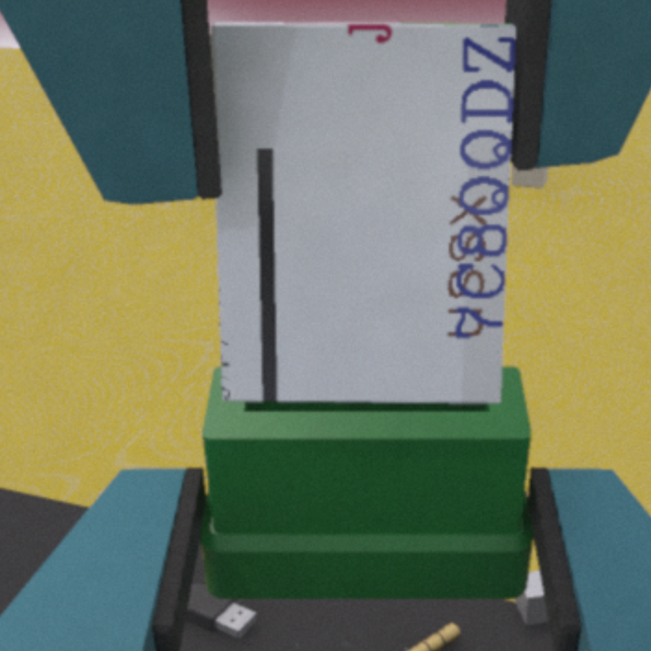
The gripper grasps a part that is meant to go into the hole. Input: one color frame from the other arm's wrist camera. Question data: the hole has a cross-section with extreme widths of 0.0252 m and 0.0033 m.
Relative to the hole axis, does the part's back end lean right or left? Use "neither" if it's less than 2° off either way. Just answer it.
neither

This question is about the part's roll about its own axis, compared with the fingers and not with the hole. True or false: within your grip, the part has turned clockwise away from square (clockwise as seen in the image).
True

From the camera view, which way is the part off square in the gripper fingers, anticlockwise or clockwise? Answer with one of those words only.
clockwise

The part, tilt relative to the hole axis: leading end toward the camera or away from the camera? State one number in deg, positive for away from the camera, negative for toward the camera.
-19

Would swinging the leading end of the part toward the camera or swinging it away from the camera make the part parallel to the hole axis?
Away

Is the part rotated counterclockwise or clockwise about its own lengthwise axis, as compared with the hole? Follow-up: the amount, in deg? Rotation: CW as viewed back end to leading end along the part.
Clockwise, 1°

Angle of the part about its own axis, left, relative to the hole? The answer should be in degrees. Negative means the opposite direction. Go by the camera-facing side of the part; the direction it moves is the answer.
+1

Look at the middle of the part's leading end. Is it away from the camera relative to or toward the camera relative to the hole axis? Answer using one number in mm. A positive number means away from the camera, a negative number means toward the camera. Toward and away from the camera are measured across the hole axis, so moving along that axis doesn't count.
-12.8

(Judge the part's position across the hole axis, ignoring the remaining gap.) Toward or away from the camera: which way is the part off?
Toward the camera
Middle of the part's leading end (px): (361, 398)
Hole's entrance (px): (366, 400)
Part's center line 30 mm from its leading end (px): (362, 49)
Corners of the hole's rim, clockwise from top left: (246, 390), (486, 390), (489, 411), (243, 411)
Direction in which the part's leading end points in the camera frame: [0.00, 0.97, 0.25]
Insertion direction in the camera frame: [0.00, 0.83, 0.55]
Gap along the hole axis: 11.8 mm
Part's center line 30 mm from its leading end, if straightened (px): (360, 81)
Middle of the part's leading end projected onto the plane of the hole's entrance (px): (361, 493)
